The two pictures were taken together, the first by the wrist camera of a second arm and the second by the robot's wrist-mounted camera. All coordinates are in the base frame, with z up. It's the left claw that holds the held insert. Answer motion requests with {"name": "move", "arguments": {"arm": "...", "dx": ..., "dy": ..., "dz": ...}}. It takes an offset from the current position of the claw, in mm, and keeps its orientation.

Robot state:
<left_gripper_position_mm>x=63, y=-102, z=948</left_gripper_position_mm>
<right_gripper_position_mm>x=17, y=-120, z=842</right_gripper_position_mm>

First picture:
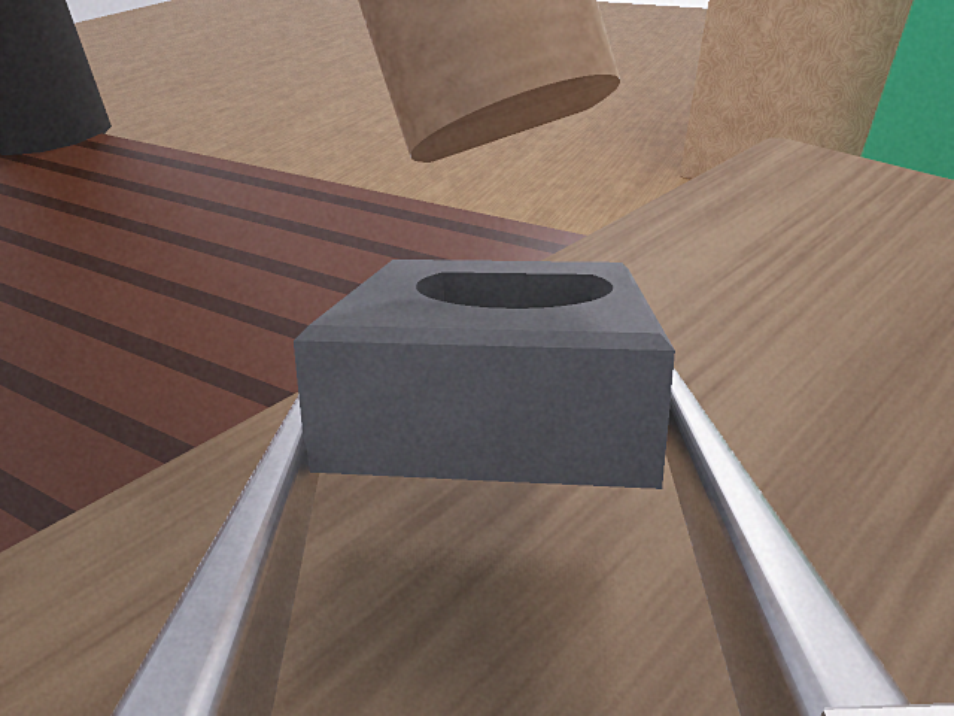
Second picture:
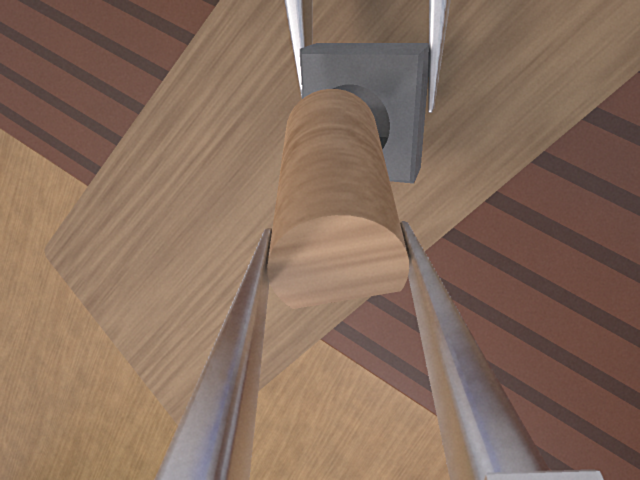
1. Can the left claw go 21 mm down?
{"name": "move", "arguments": {"arm": "left", "dx": 0, "dy": 0, "dz": -21}}
